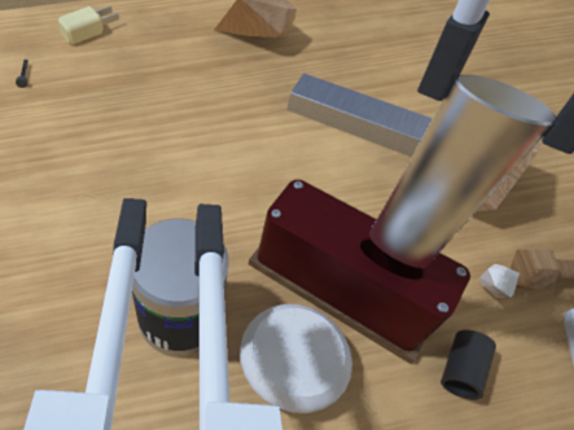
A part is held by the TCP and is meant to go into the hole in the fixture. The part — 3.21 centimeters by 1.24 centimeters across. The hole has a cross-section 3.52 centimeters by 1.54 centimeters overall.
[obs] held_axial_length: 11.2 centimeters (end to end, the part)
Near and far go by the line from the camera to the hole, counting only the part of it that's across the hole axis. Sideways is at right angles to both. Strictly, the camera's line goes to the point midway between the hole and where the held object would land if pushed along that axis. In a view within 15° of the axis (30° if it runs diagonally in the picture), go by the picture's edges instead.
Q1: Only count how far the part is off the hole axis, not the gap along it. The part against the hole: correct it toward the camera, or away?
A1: away

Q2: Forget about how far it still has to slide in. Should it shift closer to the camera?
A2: No

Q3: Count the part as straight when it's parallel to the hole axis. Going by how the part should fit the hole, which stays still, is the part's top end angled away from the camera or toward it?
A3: The top end is angled 7 degrees toward the camera.
